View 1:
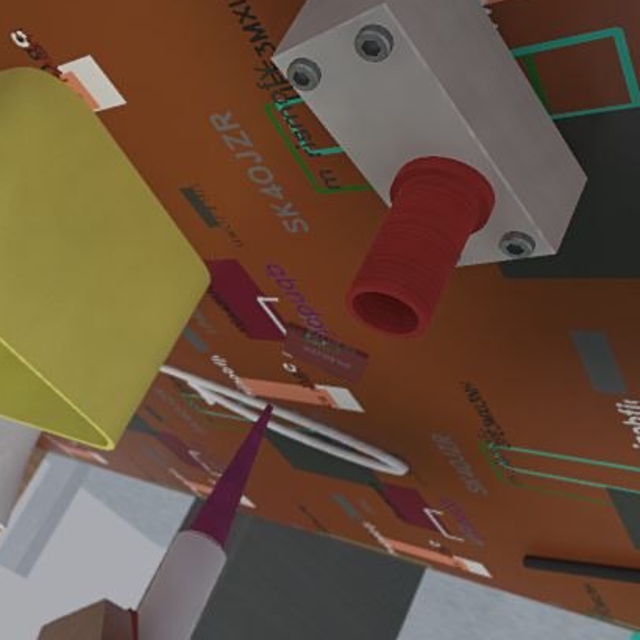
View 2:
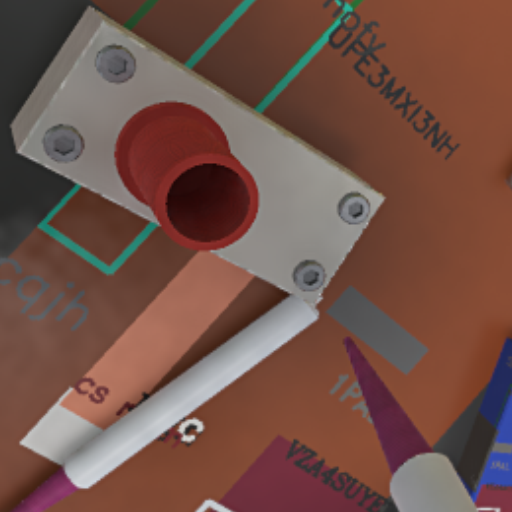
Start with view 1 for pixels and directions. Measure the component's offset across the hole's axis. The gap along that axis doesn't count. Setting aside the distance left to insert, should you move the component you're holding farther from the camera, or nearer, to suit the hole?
Farther
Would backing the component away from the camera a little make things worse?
No
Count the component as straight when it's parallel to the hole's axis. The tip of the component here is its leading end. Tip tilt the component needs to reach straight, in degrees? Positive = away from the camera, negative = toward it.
-13°
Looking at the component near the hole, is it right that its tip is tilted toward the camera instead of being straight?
No
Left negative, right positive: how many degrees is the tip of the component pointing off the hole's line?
-2°
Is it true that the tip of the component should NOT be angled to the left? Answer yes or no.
yes
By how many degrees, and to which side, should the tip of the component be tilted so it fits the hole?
2° to the right
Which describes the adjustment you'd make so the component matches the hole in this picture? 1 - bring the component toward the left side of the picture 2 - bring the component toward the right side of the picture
2
